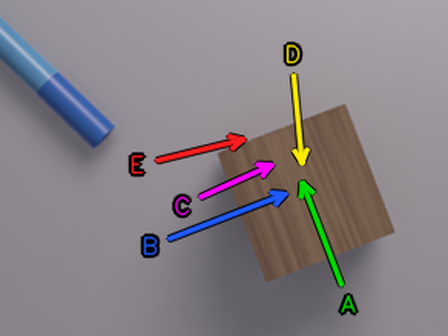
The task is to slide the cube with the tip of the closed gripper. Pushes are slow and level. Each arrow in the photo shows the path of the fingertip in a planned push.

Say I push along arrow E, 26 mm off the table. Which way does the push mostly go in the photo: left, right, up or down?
right

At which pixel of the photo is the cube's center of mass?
(304, 189)

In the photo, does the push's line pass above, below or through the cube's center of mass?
Above it

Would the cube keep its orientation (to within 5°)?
No
